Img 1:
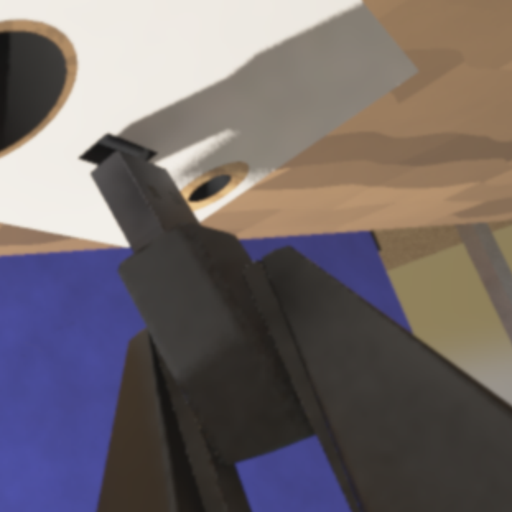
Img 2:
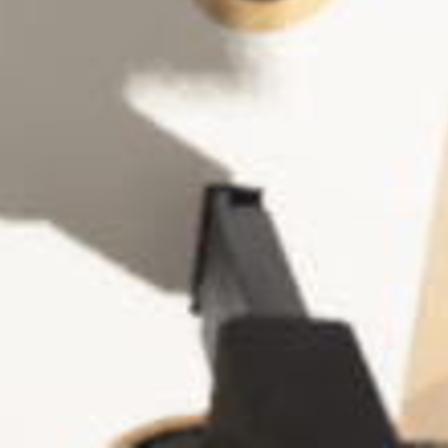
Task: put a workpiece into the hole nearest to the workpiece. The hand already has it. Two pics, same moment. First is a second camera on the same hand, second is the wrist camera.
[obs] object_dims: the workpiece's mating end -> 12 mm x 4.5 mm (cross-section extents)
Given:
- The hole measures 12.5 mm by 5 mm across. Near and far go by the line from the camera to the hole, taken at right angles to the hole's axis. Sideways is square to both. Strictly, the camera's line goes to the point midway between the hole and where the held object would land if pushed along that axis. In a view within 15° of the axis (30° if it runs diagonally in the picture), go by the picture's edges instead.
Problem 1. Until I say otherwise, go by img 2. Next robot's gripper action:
It's lined up and straight, so guide it straight in.
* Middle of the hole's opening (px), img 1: [119, 155]
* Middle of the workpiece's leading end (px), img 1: [128, 169]
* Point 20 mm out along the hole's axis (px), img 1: [200, 290]
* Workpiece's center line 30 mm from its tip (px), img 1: [260, 393]
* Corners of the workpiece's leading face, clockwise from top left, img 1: [87, 172], [116, 148], [166, 167], [138, 188]
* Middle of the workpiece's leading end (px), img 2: [233, 271]
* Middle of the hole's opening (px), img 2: [226, 251]
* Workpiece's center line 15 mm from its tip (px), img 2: [286, 429]
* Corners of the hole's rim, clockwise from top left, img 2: [204, 182], [266, 185], [248, 318], [186, 316]
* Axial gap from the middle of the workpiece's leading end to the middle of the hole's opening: 2.3 mm
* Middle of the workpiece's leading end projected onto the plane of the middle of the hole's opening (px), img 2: [226, 250]
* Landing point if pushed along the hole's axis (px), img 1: [119, 155]
